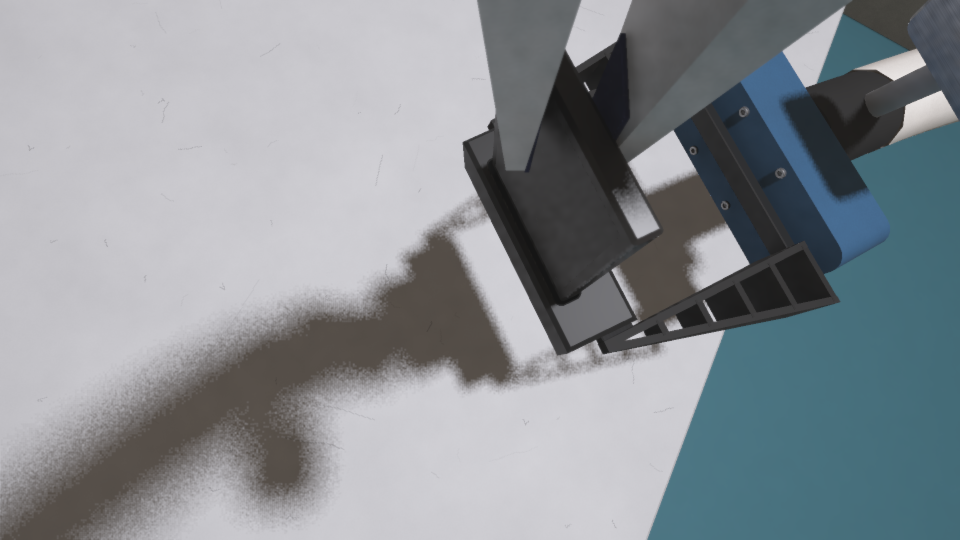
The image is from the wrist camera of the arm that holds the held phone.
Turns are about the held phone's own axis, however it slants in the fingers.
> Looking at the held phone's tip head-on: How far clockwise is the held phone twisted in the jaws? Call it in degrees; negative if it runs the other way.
25
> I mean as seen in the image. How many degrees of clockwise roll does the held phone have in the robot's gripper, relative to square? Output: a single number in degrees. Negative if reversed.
-25
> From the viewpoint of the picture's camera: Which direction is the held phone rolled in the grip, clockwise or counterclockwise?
Counterclockwise
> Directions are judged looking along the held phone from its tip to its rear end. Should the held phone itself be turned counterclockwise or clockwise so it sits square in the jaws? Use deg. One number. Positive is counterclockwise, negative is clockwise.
25
